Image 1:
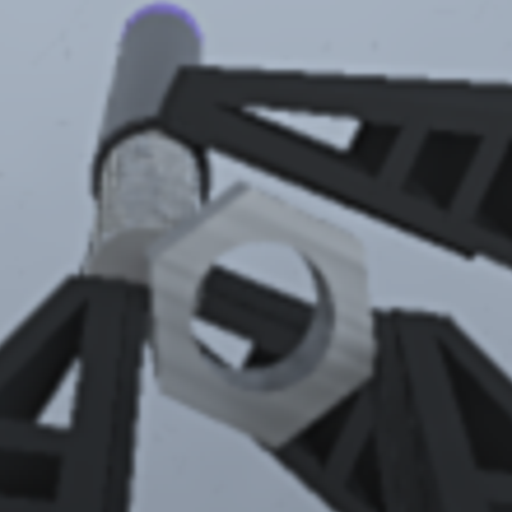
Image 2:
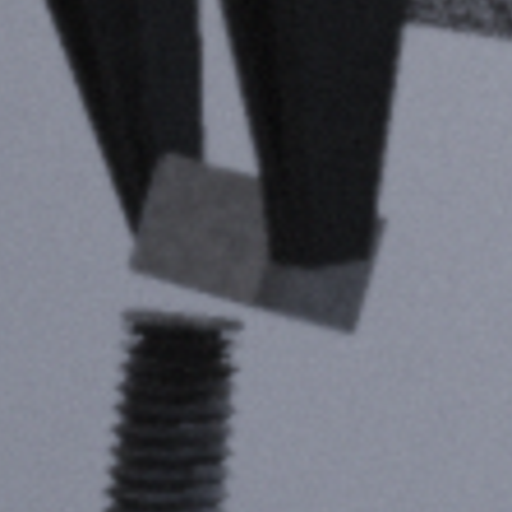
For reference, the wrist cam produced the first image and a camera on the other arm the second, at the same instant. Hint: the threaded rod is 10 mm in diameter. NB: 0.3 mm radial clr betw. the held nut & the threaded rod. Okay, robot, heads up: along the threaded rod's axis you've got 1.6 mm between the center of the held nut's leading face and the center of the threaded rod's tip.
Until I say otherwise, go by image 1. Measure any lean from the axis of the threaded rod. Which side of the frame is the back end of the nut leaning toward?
Right
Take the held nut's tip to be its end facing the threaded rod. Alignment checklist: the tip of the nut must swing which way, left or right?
right
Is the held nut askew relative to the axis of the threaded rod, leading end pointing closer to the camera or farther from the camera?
Farther
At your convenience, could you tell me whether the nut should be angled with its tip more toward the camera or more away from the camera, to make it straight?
Toward
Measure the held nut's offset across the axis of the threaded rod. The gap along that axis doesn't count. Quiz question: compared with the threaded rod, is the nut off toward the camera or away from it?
Away from it
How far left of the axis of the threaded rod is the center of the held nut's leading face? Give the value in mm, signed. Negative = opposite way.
-8.4
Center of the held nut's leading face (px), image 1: (249, 299)
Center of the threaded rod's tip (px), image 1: (142, 284)
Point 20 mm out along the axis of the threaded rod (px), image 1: (135, 375)
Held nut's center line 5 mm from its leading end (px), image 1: (257, 309)
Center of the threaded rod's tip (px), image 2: (183, 315)
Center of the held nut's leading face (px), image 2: (235, 301)
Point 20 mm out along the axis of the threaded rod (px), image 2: (207, 54)
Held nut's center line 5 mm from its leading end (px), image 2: (255, 234)
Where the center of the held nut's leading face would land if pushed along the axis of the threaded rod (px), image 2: (233, 324)
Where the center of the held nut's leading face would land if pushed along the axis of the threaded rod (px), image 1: (248, 293)
